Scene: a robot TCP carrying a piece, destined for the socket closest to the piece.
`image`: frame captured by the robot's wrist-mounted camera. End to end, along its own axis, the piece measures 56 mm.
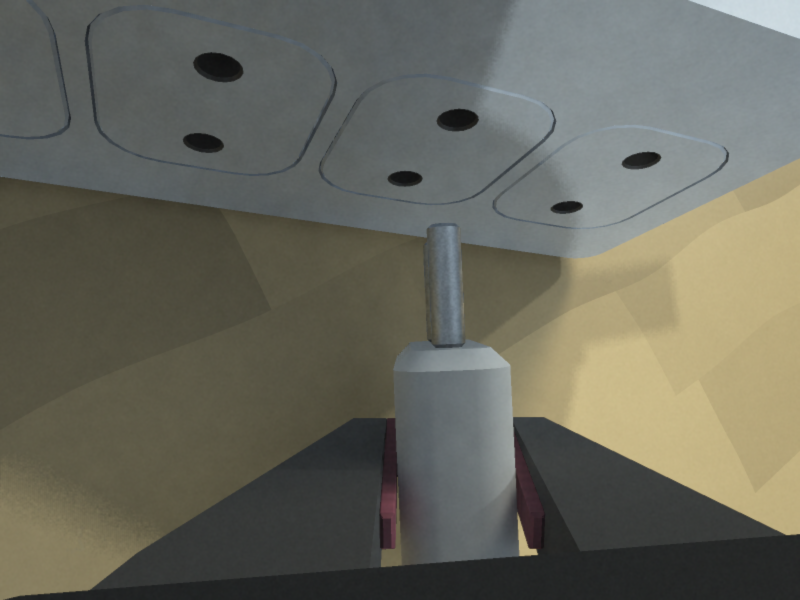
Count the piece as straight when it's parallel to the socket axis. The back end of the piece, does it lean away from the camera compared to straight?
Yes
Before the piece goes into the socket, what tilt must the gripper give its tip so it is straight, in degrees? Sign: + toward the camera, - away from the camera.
-14°
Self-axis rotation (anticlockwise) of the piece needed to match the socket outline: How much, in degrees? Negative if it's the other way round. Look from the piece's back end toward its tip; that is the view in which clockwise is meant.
-23
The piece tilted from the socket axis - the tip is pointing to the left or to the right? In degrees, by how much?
1 degree left
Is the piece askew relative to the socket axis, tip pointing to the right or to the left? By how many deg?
1 degree left
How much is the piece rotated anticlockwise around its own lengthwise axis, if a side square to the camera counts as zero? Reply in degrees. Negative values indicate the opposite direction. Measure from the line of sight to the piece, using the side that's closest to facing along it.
-3
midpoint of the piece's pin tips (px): [439, 234]
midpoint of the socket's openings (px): [429, 152]
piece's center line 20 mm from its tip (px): [445, 372]
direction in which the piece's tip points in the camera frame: [-0.04, -1.00, 0.03]
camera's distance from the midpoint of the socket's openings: 9.8 cm
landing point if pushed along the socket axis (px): [437, 154]
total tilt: 14 degrees
